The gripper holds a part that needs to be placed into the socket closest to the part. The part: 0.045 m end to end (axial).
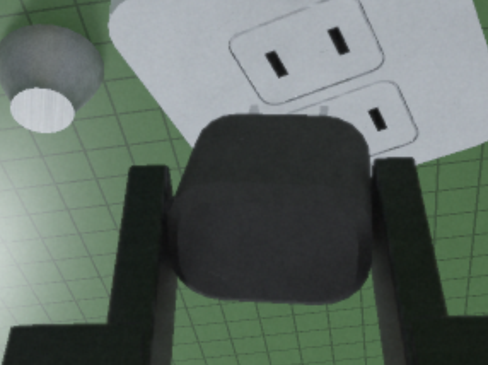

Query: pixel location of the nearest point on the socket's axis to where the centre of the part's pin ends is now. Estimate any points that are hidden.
(313, 100)
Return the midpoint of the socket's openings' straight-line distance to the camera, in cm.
16.4 cm
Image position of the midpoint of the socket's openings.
(307, 52)
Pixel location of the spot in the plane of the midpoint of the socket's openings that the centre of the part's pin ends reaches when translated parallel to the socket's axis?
(284, 72)
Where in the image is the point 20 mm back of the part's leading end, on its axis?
(281, 169)
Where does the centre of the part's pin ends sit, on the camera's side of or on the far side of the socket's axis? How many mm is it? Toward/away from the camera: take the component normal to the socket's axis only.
4.3 mm to the far side
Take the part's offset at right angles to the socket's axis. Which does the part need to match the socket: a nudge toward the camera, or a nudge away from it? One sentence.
It needs a nudge toward the camera.
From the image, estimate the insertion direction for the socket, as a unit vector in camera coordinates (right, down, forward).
[-0.02, -0.75, 0.66]
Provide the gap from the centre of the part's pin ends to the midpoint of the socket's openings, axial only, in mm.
13.0
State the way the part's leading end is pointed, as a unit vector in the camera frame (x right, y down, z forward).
[0.14, -0.45, 0.88]
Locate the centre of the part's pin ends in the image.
(289, 120)
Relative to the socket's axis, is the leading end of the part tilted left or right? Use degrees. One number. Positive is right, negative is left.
+6
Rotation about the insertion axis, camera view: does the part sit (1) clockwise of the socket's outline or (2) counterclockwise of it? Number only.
1
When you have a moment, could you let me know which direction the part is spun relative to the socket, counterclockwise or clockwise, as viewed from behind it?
Clockwise
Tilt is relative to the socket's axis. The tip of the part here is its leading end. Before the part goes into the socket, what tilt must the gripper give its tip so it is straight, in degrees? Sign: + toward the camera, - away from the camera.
+23°
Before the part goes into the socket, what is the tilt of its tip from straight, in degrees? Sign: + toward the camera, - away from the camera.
-23°
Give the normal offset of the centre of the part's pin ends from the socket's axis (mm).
6.5
